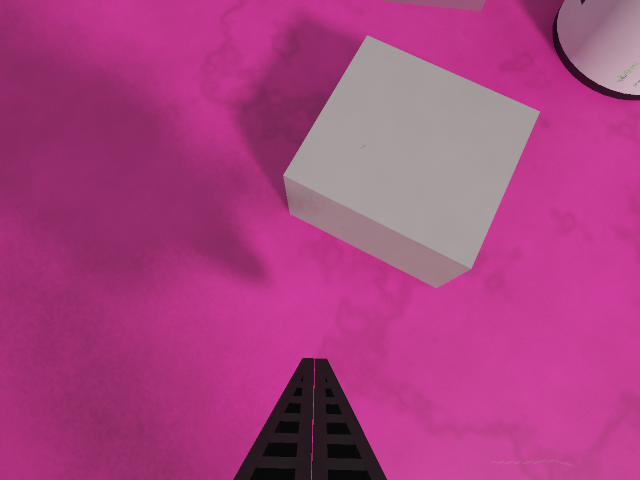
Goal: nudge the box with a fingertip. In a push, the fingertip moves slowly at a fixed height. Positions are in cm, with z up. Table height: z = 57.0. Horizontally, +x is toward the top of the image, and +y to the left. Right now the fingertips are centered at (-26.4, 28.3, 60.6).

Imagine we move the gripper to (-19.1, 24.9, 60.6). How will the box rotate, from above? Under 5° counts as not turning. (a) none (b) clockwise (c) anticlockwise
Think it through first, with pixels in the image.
The push goes from (314, 367) to (398, 176).
In the image, it goes mostly up.
The center of mass is at (403, 167). Projected to the push's height, it's at (410, 152).
The push's line passes through the center of mass.
Pushing up, through the center of mass, slides it with almost no turn.
Answer: a

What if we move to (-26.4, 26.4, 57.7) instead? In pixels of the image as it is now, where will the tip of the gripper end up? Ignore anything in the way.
(358, 365)

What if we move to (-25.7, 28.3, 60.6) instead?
(314, 347)
